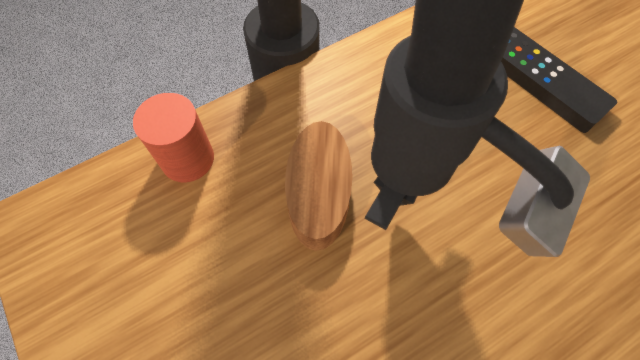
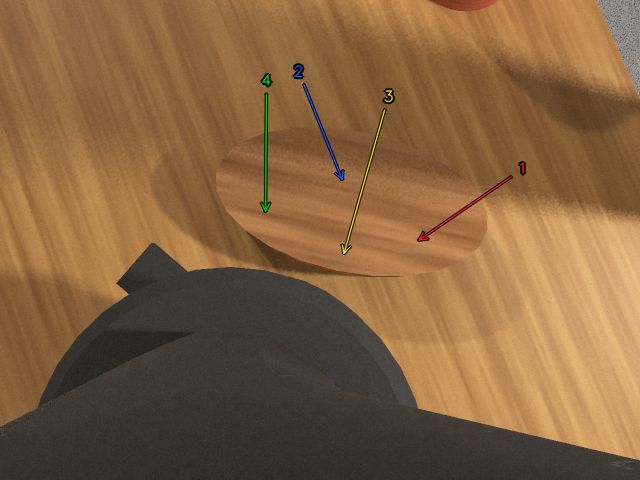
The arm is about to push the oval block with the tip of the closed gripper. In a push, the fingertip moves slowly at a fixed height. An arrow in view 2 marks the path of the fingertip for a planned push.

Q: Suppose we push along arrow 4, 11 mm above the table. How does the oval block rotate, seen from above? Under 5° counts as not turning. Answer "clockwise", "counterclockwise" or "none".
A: counterclockwise
